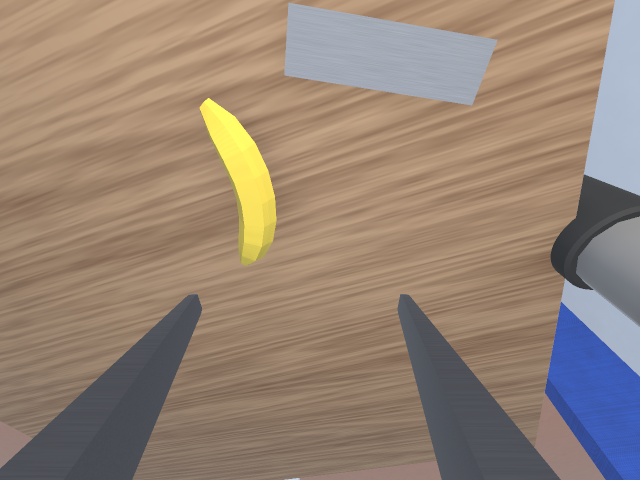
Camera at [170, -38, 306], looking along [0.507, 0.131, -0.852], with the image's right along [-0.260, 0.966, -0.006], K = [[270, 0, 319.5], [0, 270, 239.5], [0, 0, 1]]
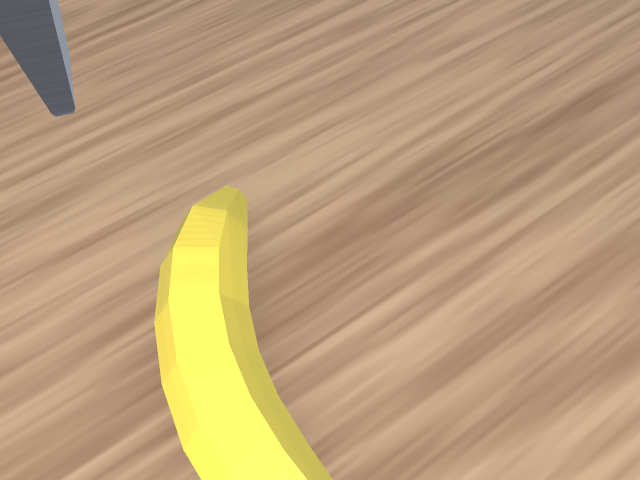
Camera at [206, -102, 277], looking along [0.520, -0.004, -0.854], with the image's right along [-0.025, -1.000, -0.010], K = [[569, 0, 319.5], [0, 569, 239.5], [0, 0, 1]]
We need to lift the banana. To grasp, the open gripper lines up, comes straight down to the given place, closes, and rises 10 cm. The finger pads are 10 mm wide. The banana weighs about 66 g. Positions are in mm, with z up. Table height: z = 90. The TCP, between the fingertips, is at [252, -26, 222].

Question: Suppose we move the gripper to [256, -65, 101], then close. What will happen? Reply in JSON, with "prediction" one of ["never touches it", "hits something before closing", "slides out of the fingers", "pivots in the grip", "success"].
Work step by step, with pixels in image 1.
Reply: Open fingertips: [207, 186] and [313, 186]
Their height above the table: 11 mm
Way in: clear.
The fingers overlap it by 17 mm from their tips.
Width at the pads: 31 mm
Once gripped, the pads press on it about 5° from head-on.
Weight: about 66 g
Center of mass: [248, 197], 10 mm horizontally from the middle of where it's gripped
The pads can hold that.
Answer: {"prediction": "success"}
